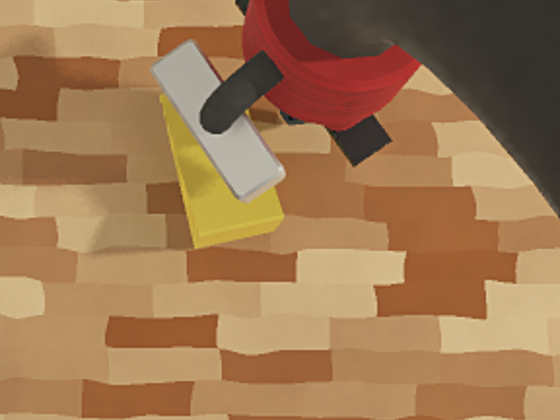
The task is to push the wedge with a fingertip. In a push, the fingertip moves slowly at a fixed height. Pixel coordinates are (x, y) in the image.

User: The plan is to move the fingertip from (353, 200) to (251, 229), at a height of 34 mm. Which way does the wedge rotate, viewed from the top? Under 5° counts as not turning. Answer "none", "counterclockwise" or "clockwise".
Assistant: clockwise
